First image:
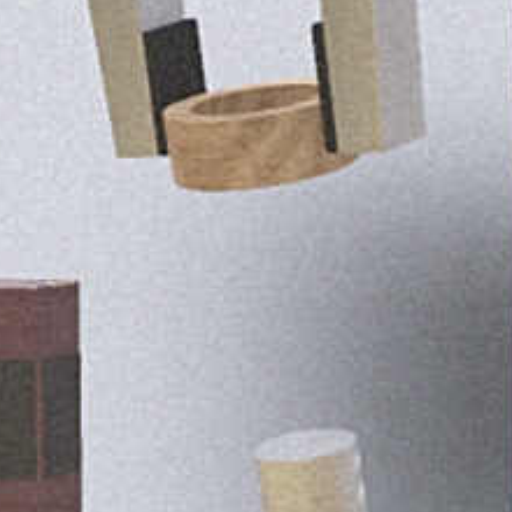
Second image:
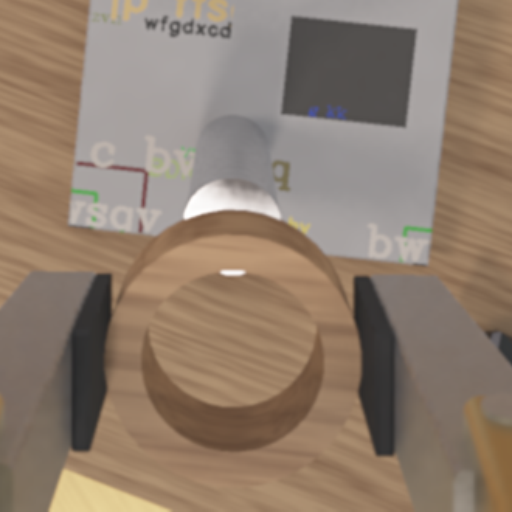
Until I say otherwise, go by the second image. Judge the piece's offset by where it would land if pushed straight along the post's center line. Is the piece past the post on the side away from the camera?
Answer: No
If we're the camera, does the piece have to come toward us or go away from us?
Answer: away from us
